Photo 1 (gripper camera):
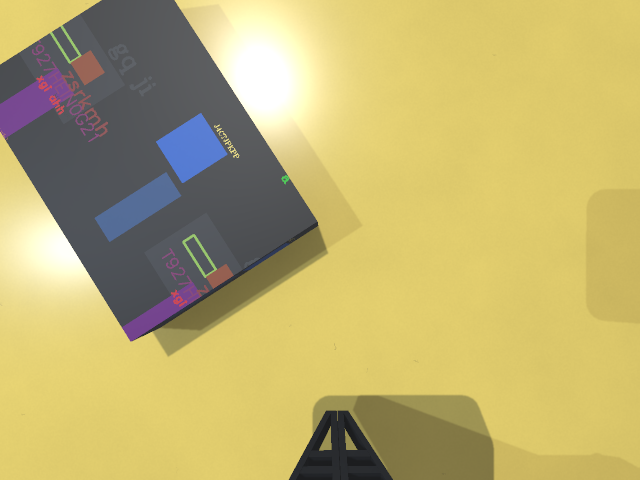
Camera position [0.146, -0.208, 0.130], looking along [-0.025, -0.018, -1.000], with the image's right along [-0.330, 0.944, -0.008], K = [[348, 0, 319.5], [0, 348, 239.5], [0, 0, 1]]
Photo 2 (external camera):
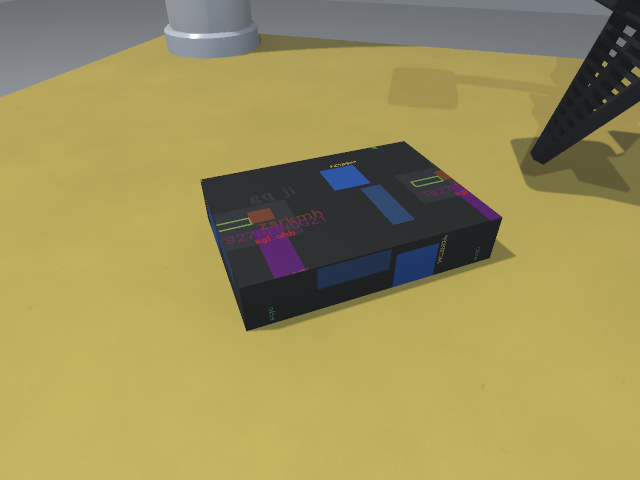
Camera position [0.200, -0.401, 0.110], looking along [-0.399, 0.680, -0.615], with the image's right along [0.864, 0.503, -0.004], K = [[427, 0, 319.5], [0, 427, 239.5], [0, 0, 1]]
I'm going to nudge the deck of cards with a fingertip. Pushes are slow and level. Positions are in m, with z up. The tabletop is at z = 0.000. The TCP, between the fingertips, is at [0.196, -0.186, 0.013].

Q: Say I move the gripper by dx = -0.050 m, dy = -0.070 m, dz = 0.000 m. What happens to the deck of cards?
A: It slides along with almost no turn.

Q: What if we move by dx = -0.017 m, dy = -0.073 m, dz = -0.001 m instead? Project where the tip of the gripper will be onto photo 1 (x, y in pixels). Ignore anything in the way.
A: [147, 294]
